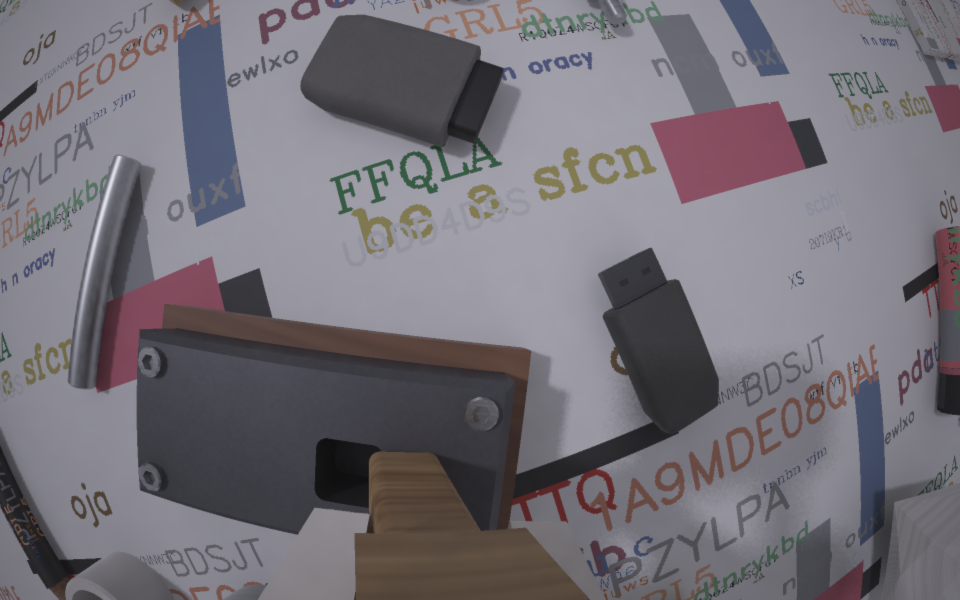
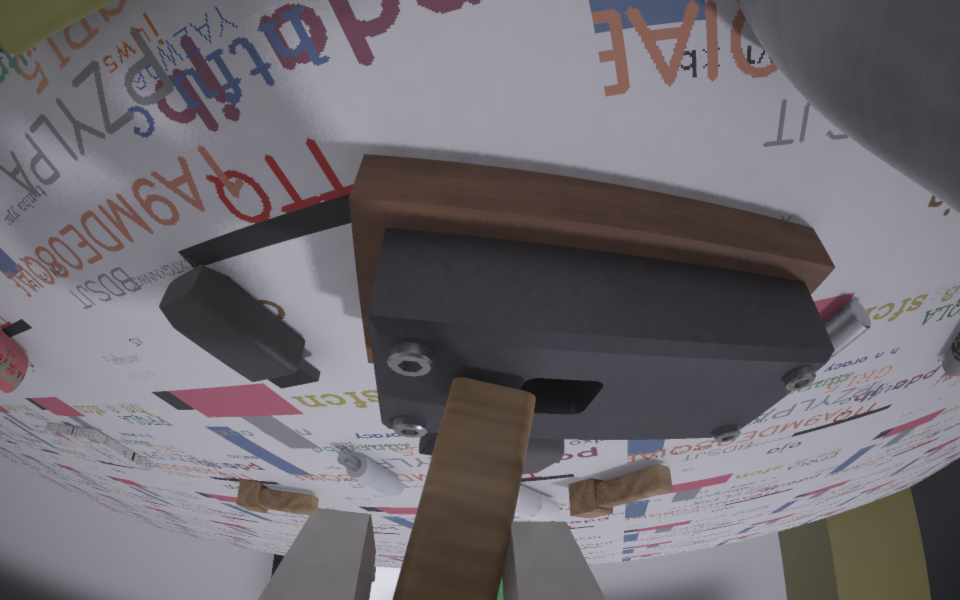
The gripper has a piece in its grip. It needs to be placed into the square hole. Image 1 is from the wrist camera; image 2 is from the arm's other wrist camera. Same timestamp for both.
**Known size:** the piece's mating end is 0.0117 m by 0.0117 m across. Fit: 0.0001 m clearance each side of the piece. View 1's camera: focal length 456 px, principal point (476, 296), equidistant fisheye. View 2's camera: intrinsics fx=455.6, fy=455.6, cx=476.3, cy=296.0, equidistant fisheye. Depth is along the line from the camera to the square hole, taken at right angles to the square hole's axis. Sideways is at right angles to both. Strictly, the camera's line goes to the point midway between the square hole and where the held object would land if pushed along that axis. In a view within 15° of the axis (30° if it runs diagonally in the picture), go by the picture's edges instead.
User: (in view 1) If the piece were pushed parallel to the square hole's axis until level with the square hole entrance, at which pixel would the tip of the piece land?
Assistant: (404, 481)
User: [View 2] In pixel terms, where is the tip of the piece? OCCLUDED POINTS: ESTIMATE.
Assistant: (490, 402)
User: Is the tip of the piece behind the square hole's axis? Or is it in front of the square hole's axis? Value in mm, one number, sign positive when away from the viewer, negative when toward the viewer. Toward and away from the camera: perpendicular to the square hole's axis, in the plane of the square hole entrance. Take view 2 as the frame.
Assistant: -2.3
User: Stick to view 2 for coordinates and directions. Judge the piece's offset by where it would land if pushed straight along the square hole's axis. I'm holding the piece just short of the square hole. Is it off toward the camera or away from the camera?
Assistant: It's off toward the camera.
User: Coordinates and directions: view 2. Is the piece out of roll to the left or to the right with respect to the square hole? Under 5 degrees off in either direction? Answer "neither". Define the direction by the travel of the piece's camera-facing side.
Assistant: neither
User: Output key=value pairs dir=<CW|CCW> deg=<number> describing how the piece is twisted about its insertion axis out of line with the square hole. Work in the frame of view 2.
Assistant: dir=CCW deg=3
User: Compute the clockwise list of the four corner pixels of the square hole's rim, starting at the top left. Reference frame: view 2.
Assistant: (526, 377), (607, 381), (580, 414), (509, 411)
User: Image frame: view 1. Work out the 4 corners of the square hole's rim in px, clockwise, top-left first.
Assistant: (316, 436), (384, 446), (379, 509), (314, 499)
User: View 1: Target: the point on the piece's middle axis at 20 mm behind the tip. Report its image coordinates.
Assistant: (419, 537)
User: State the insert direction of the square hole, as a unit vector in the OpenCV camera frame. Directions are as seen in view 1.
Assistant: [-0.06, 0.05, 1.00]
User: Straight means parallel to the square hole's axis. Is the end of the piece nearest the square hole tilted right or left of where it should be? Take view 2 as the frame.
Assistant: right
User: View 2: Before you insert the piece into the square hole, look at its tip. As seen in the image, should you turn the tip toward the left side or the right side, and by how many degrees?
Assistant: The left side, 11 degrees
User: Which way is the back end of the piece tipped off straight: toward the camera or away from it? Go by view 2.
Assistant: The back end is tipped toward the camera.
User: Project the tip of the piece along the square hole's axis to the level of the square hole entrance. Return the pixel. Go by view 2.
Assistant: (491, 394)
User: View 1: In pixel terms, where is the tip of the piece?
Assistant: (403, 484)
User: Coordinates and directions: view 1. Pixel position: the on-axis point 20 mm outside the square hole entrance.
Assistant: (316, 521)
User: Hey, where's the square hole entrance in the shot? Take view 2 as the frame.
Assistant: (556, 397)
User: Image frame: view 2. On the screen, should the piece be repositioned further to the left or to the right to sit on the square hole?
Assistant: It should be repositioned further to the right.
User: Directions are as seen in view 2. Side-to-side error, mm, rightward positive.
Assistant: -9.6 mm
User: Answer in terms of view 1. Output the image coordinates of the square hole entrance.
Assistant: (348, 473)
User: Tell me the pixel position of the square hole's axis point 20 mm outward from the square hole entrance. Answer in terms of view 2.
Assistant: (564, 530)
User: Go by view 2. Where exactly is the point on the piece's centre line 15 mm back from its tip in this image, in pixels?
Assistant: (468, 501)
